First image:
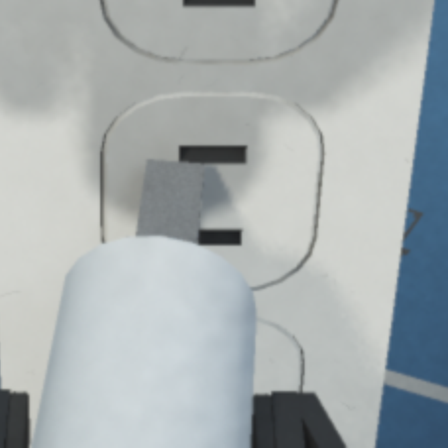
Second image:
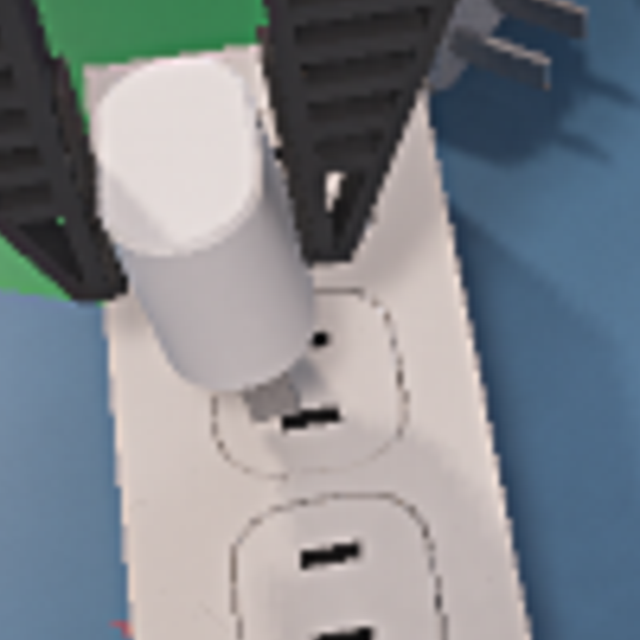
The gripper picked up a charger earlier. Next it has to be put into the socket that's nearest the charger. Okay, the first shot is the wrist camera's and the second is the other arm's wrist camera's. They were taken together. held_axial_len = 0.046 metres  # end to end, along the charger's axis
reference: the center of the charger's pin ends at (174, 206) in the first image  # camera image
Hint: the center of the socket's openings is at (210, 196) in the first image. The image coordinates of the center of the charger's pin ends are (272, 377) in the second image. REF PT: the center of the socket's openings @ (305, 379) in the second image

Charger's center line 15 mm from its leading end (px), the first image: (161, 317)
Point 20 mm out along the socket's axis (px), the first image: (220, 347)
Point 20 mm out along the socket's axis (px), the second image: (286, 283)
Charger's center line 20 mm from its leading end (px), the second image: (233, 284)
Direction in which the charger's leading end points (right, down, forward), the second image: [0.07, 0.60, 0.80]
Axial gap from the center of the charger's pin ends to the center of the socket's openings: 1.5 mm
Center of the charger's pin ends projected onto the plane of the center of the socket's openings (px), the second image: (274, 384)
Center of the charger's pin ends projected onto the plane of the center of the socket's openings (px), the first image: (174, 196)
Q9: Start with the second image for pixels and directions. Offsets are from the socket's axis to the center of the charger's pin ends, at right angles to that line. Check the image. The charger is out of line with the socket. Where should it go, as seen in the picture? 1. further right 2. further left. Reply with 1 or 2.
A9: 1
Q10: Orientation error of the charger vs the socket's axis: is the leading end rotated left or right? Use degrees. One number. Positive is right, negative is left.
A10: 7
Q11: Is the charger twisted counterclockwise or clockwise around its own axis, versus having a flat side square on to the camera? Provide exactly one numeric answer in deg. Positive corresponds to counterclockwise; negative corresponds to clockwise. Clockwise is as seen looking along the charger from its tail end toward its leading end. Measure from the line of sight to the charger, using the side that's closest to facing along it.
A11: -12
